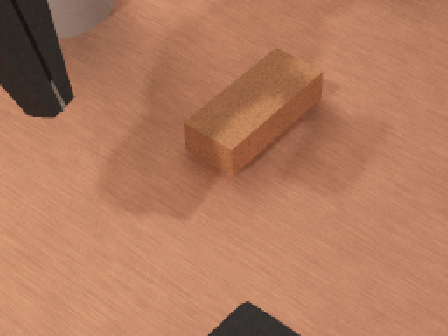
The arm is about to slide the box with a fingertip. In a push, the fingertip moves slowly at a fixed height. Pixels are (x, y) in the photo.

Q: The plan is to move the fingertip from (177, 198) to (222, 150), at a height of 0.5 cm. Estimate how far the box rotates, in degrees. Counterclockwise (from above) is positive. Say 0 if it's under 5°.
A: 0
